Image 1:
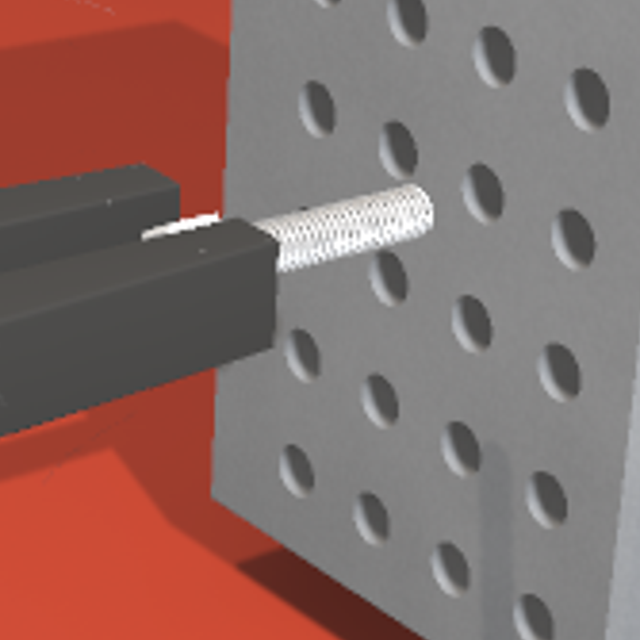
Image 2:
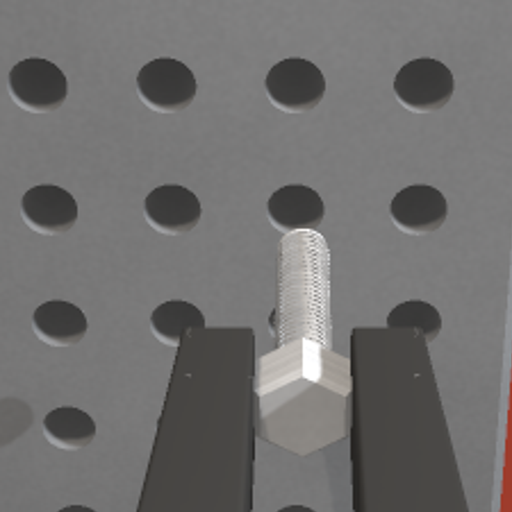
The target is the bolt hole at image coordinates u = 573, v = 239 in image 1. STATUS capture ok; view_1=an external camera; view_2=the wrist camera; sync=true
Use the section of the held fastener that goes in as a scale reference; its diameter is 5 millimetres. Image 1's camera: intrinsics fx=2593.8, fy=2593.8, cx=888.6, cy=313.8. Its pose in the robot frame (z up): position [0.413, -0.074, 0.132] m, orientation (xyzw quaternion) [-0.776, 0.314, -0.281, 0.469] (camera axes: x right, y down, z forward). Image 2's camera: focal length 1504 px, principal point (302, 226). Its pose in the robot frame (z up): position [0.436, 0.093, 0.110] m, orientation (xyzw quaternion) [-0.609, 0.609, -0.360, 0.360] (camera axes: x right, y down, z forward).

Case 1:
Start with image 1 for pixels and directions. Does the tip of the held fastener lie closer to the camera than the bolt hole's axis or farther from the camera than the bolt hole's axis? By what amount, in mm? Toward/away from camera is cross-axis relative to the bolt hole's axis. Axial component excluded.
Farther, 10.0 mm

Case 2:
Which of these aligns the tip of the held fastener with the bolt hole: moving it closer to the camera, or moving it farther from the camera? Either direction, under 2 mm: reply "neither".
Closer

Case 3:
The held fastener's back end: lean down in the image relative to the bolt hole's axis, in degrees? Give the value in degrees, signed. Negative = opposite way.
0

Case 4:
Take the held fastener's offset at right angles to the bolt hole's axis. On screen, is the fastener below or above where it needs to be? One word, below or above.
above

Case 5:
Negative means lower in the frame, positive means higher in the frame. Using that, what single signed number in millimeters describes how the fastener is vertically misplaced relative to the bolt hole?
+6.1 mm
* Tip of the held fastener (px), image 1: (416, 211)
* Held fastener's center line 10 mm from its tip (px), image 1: (328, 233)
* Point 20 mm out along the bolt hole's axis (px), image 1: (402, 286)
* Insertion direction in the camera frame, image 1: [0.65, -0.22, 0.73]
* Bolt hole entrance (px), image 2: (418, 209)
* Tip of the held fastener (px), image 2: (302, 249)
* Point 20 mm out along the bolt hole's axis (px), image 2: (433, 315)
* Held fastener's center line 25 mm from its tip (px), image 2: (302, 401)
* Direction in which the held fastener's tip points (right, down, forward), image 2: [0.00, -0.48, 0.88]
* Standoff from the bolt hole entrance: 8.7 mm
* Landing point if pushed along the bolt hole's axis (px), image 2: (302, 207)
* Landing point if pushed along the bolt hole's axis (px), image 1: (488, 193)
